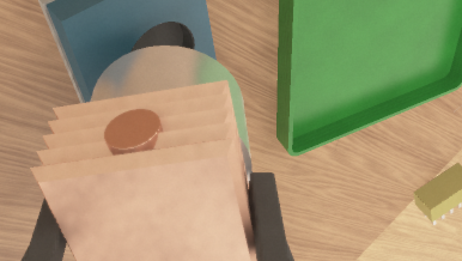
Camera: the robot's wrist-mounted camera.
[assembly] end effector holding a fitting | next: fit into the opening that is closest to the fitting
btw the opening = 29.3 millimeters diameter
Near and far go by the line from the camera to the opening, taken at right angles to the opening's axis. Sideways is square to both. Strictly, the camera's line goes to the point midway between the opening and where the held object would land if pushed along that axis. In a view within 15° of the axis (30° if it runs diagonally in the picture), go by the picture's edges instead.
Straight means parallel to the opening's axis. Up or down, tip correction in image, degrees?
Down 27°
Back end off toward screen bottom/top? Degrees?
Toward screen bottom, 27°
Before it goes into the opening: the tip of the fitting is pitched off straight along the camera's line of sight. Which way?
Away from the lens
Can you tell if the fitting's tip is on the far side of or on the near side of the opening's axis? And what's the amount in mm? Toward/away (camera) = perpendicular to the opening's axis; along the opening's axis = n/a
Far side, 1.6 mm
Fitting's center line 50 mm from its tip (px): [163, 167]
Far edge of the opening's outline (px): [181, 75]
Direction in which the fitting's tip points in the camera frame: [0.01, -0.50, 0.87]
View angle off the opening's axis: 44°
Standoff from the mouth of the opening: 5.8 mm
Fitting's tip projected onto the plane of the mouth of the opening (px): [162, 61]
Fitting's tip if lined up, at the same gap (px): [170, 64]
